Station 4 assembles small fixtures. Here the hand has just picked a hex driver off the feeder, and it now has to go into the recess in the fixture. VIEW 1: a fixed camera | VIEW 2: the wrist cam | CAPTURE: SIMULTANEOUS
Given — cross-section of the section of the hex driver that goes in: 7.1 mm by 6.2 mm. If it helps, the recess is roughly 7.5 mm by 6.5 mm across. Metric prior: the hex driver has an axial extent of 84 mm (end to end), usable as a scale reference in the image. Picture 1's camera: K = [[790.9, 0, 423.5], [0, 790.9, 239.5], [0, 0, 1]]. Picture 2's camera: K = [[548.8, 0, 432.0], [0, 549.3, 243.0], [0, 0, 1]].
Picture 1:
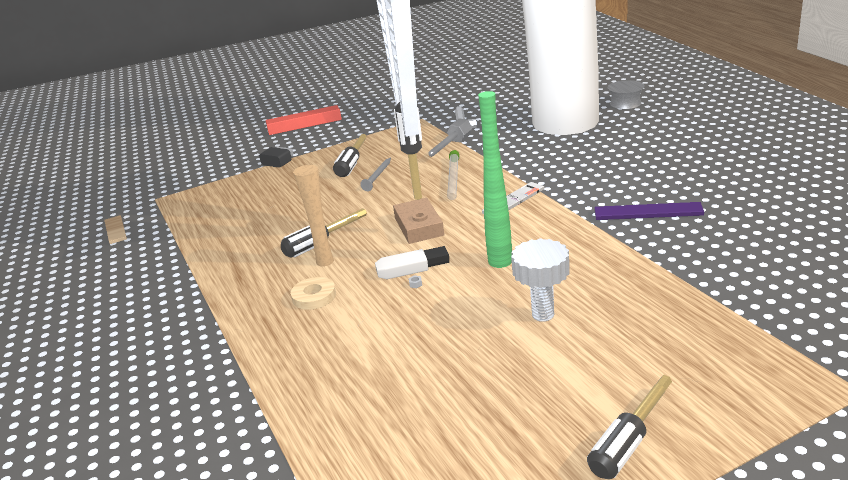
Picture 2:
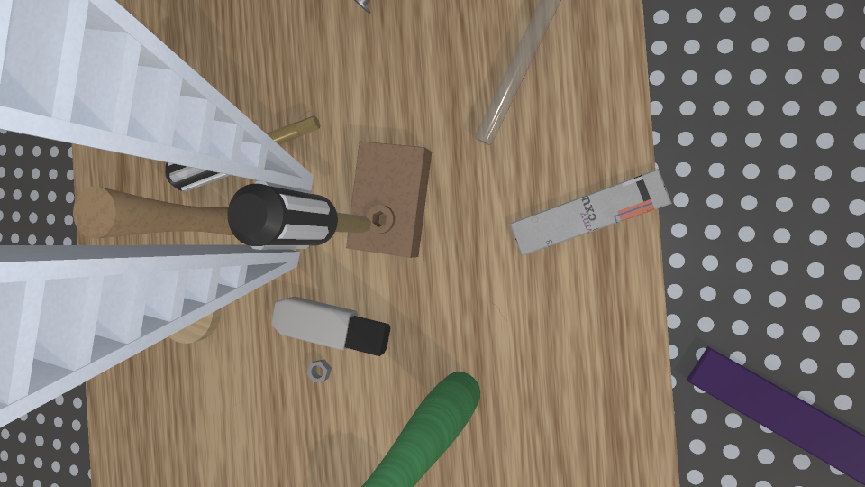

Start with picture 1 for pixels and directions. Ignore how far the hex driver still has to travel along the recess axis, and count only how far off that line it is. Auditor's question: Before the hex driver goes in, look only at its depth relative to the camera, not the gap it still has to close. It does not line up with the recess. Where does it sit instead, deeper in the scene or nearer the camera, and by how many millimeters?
Nearer the camera, 3 mm
